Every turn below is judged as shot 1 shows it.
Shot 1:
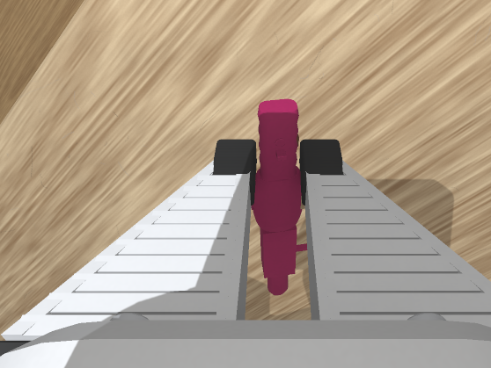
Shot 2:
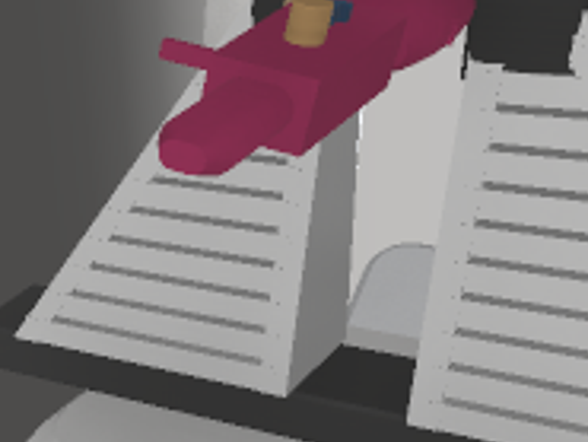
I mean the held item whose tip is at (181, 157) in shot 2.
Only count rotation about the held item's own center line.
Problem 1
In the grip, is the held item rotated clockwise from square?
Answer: no
